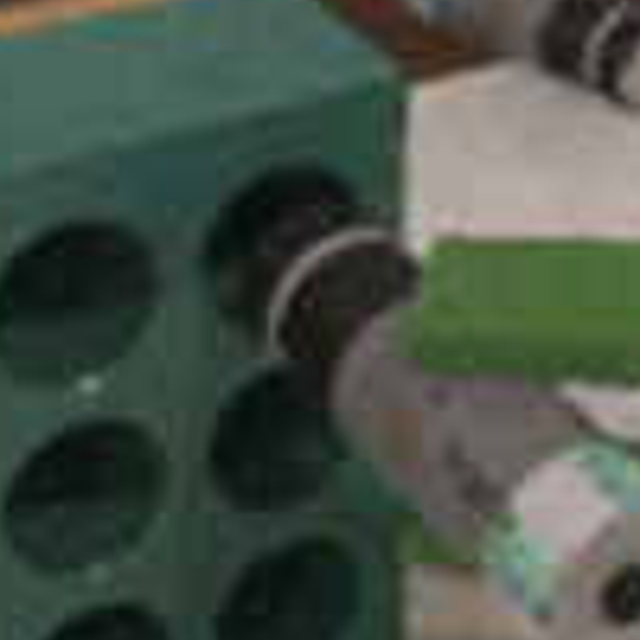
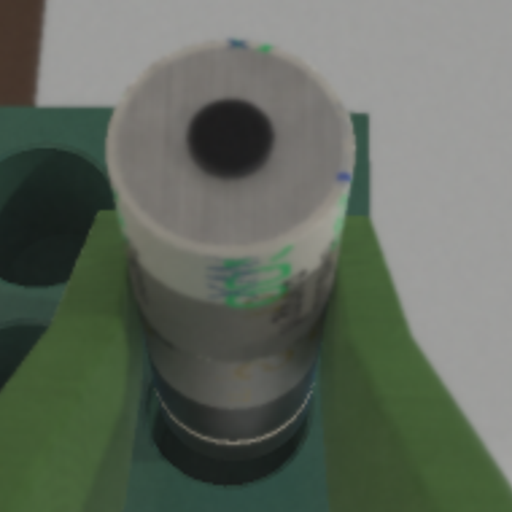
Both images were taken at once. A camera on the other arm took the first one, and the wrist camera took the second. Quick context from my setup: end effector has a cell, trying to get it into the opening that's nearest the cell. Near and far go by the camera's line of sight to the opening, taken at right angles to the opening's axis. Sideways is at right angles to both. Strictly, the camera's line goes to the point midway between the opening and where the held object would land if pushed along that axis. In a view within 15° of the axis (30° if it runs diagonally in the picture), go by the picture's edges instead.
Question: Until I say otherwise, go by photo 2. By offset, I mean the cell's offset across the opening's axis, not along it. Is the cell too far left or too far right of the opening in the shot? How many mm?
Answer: Right, 1 mm
